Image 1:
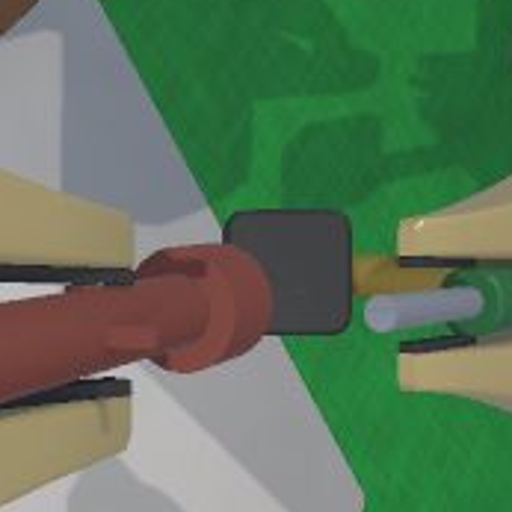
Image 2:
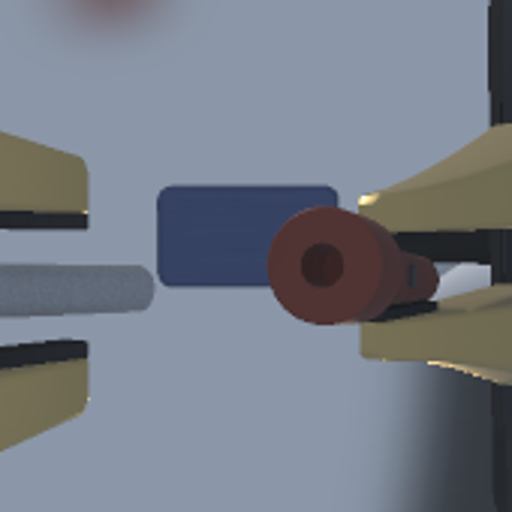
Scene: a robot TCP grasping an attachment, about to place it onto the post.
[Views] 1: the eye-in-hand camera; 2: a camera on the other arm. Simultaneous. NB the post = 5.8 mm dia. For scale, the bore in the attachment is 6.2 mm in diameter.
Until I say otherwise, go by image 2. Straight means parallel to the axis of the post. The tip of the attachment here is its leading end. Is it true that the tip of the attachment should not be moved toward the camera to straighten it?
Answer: Yes
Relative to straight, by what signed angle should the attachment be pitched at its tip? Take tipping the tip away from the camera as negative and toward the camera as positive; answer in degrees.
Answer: -12°
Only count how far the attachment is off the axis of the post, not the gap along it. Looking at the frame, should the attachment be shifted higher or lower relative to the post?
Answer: Lower
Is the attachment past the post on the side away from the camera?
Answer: No
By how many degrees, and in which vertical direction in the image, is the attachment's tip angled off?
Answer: 2° up
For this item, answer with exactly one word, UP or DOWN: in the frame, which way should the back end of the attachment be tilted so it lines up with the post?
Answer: UP
